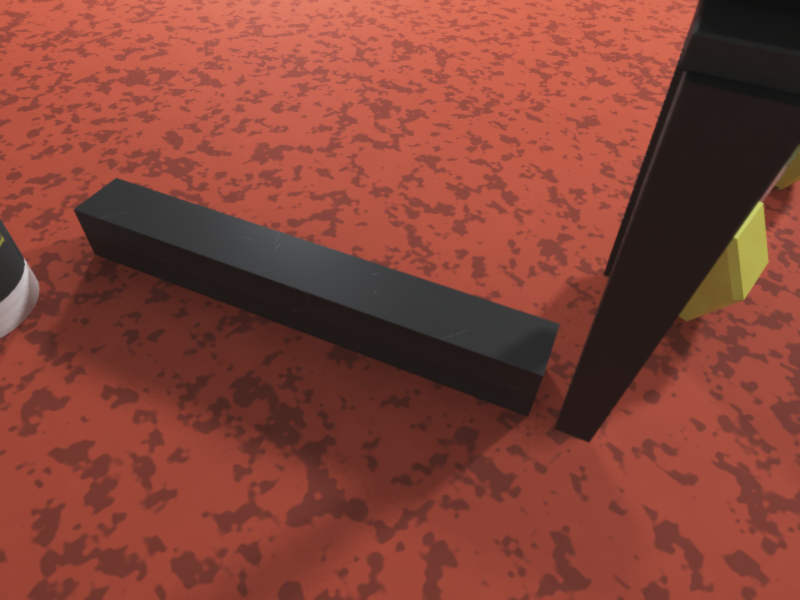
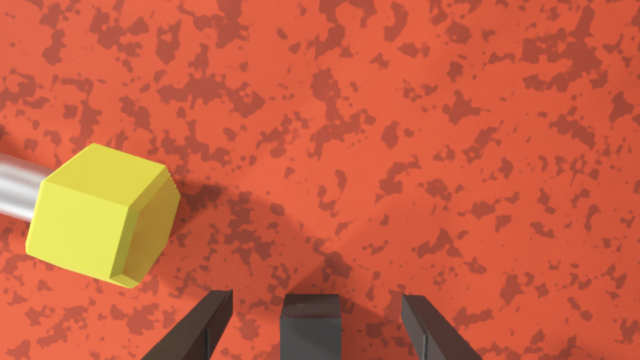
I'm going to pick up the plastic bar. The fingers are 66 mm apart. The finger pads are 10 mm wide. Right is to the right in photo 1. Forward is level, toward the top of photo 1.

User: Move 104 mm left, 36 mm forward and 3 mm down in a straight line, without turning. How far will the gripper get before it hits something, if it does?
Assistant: All the way
